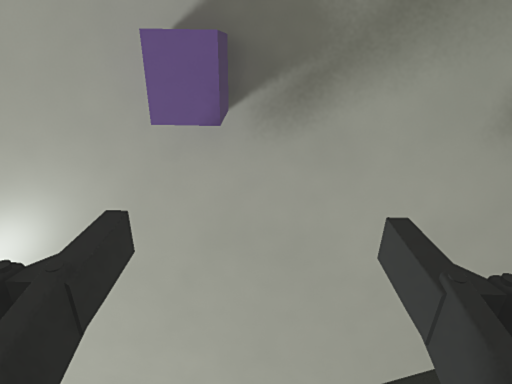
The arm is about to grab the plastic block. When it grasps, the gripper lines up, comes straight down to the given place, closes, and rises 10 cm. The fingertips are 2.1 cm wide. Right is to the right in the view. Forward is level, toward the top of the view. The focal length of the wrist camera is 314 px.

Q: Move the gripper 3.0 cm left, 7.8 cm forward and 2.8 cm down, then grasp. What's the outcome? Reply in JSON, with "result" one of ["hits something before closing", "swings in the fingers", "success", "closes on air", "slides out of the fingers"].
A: {"result": "success"}

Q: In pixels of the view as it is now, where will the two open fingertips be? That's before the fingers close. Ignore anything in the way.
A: (50, 24) and (313, 30)

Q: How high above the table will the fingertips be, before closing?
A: 2.3 cm
